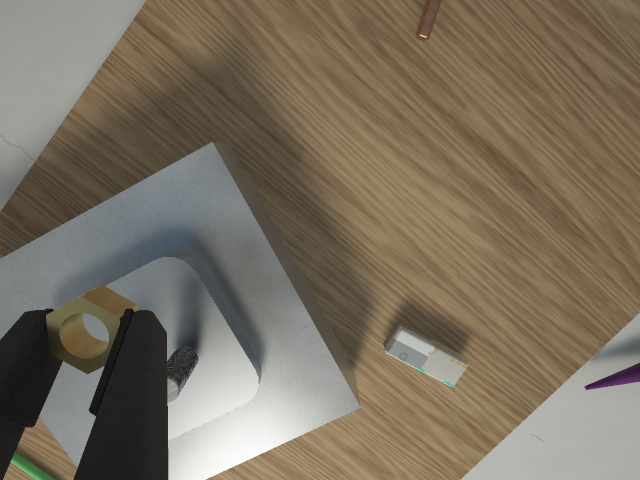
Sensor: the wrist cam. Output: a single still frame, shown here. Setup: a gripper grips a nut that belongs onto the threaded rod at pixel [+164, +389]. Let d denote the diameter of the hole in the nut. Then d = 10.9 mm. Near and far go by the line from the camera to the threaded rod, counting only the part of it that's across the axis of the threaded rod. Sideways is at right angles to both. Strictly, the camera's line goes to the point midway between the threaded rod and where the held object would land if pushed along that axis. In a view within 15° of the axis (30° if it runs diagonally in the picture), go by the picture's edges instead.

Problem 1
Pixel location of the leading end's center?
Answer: [105, 320]
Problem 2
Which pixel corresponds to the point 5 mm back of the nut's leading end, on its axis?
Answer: [93, 329]
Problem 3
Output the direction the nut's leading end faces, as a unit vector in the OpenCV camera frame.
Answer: [0.00, -0.20, 0.98]
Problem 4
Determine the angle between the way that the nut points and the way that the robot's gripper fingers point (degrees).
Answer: 38.5°
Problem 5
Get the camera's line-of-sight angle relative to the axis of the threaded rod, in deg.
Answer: 37.9°
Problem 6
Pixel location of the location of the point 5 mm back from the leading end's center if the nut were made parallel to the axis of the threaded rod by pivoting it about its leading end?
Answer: [93, 329]
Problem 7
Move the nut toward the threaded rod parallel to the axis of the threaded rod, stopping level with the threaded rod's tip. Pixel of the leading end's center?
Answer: [151, 286]
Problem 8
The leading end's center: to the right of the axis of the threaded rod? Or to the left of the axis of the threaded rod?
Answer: Left
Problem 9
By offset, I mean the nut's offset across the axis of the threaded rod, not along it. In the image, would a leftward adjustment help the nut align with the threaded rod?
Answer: No
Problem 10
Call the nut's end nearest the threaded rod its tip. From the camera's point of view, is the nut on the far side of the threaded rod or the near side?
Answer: The near side
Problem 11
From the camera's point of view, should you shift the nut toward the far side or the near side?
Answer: The far side
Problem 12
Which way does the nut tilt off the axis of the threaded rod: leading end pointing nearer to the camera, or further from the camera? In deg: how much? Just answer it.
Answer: Nearer, 0.2°
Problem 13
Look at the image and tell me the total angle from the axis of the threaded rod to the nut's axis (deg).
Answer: 0.2°
